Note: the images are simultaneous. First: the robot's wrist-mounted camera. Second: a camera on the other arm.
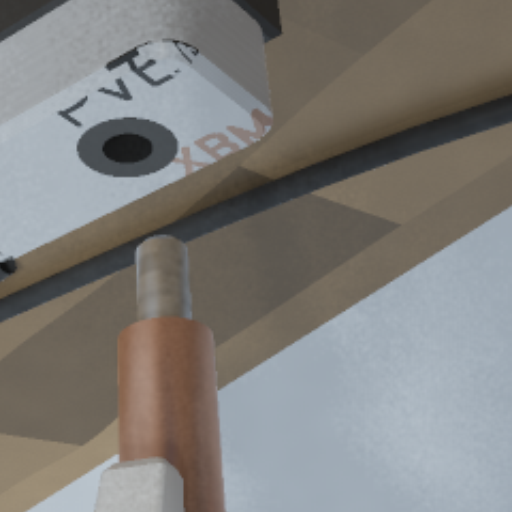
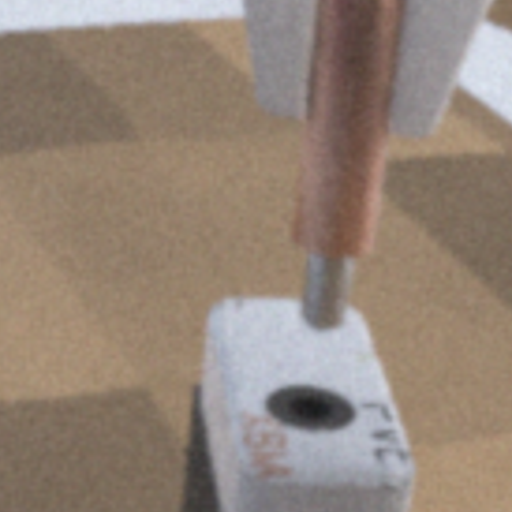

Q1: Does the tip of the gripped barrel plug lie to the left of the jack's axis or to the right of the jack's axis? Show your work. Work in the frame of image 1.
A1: Tip at (161, 244), jack at (127, 148)
Gap along the axis ≈ 13.9 mm
Pushed straight in, it lands at (157, 138)
Its miss has a component of 29.7 px to the right
Scale that way ≈ 8.82 px/mm
Offset = 29.7 / 8.82 = 3.4 mm
Answer: right
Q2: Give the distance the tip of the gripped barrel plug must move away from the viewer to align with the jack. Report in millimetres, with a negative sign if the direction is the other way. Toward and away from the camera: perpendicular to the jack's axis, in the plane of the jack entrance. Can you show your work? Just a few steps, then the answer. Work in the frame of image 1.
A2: Image 1: tip at (161, 244), jack at (127, 148)
Image 2: tip at (321, 323), jack at (310, 408)
Let g be the gap along the axis, d the offset away from image 1's camera, and s the offset to the right in image 1
s ≈ 3.4 mm
In image 1 it looks 10.2 mm out along the axis: 0.81 g + 0.59 d - 0.01 s = 10.2
In image 2 it looks 0.0 mm across the axis (right is positive): -0.89 d - 0.45 s = 0.0
Solving: g = 13.9 mm, d = -1.7 mm
Answer: 1.7
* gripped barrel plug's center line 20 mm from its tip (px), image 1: (169, 426)
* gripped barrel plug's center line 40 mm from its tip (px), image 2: (361, 5)
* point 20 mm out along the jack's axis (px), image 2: (329, 264)
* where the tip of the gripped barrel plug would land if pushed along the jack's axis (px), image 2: (308, 423)
